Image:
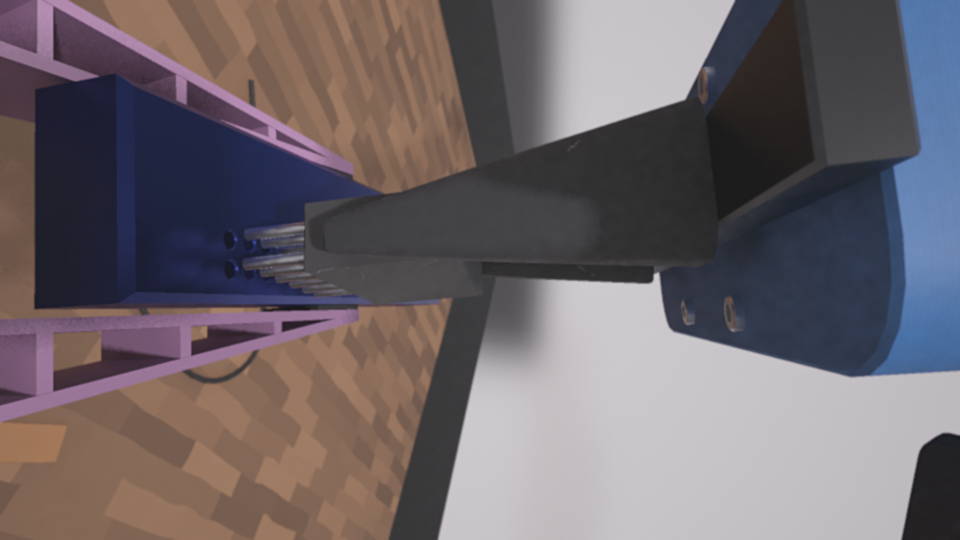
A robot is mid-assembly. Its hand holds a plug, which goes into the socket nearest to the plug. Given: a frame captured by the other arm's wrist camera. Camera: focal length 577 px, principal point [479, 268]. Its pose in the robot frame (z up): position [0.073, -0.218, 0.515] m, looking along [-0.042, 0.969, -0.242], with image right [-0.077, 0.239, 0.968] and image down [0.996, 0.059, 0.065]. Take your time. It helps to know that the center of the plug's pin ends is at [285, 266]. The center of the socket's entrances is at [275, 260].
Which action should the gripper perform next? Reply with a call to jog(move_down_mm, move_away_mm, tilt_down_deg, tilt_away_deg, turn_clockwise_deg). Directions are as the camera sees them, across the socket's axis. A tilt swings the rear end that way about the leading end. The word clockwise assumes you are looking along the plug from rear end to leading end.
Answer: jog(-1.4, 1.5, 1, -5, -9)

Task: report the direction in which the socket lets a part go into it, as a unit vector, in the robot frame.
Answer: [0.14, 0.02, -0.99]

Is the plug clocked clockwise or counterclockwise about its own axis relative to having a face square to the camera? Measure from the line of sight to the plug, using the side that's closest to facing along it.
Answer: Clockwise

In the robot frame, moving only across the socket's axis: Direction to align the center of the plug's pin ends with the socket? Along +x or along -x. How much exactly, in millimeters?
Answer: -x, 1.6 mm

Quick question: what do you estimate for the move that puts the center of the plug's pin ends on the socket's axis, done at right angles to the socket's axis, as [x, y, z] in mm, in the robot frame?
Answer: [-1.6, 1.3, -0.2]

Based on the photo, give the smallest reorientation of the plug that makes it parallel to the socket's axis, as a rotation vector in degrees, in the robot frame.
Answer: [5, 2, 1]

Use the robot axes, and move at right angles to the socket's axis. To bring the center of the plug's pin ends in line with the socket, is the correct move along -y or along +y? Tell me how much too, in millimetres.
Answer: +y, 1.3 mm

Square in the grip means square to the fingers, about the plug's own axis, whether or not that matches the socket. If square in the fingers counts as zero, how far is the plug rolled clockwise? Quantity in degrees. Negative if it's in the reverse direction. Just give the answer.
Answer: 9
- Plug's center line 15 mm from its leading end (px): [361, 259]
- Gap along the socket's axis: 2.9 mm
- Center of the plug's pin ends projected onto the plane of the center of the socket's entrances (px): [271, 268]
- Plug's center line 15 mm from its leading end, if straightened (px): [358, 260]
